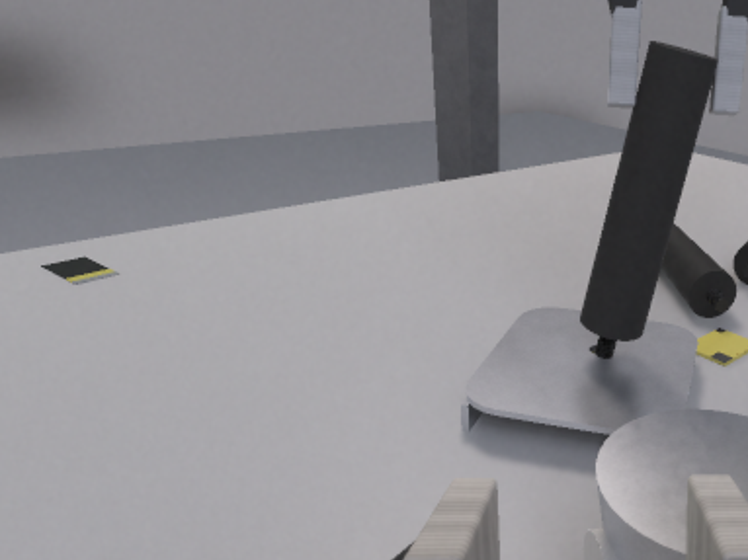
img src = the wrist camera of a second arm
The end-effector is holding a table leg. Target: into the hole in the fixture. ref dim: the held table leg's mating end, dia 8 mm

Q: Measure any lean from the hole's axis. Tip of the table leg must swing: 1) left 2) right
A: 2

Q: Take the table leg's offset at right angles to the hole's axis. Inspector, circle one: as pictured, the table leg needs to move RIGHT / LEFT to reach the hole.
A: Left

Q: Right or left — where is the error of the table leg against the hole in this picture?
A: Right

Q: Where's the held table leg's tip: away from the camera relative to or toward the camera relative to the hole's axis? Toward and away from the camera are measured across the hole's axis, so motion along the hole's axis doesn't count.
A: toward

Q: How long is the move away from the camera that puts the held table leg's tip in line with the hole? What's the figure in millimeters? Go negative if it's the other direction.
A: 6
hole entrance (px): (600, 349)
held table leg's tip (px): (603, 354)

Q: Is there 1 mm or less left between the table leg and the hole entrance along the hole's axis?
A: yes
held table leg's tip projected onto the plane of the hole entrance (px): (603, 356)
